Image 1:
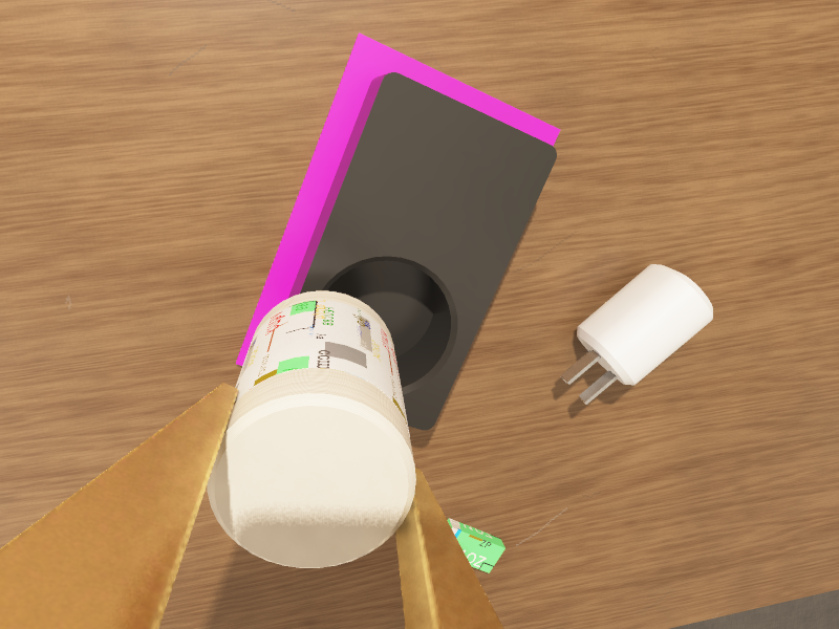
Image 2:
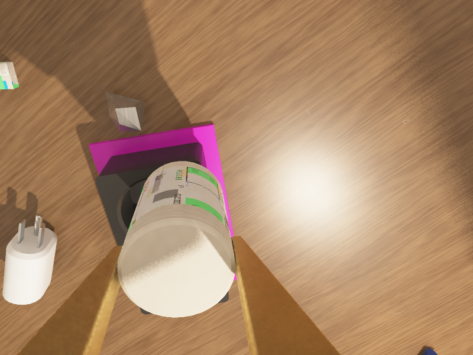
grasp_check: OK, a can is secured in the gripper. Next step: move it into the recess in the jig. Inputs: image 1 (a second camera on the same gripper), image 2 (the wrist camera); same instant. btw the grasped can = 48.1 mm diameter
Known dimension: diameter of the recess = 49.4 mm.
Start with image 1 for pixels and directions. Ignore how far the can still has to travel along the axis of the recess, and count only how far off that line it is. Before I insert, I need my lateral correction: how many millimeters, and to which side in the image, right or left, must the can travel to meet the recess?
22.8 mm, right
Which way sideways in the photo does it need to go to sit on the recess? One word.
right
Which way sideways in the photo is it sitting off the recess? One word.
left
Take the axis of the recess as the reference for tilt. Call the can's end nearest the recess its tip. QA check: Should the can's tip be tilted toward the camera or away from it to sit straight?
The tip should be tilted 2° away from the camera.
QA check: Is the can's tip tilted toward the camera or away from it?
The tip is tilted 2° toward the camera.
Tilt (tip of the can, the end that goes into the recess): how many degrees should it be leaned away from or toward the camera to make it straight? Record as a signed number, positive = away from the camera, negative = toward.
2°
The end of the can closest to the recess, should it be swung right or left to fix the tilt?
It should be swung left.
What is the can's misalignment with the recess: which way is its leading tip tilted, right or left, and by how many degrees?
Right, 5 degrees
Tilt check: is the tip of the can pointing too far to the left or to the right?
right
